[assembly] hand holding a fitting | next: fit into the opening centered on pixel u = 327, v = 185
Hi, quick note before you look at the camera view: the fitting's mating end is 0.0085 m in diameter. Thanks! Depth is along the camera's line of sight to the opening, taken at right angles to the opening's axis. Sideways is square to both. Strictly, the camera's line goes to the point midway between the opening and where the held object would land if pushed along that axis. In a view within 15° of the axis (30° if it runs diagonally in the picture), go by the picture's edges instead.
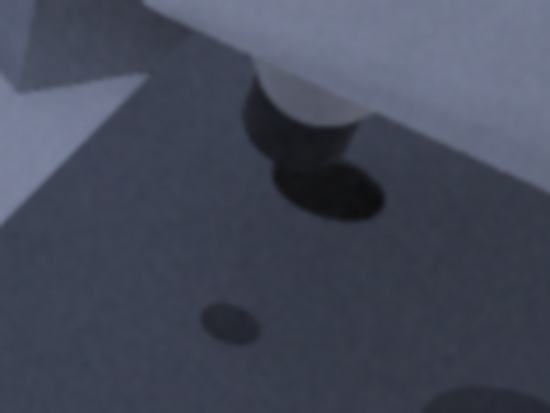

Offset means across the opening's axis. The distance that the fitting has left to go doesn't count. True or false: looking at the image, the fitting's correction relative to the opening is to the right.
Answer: True

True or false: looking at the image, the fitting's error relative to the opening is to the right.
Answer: False

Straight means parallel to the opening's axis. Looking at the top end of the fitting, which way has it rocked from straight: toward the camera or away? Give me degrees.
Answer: Toward the camera, 25°

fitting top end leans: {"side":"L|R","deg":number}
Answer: {"side":"R","deg":5}

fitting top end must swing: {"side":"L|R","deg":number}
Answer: {"side":"L","deg":5}

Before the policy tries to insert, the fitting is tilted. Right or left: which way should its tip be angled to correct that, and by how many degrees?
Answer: Right, 5 degrees

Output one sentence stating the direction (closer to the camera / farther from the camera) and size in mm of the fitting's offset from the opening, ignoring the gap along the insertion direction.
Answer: The fitting is 11.0 mm closer to the camera.

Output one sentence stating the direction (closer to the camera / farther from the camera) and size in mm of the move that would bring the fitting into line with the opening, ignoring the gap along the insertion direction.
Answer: Move it 11.0 mm farther from the camera.
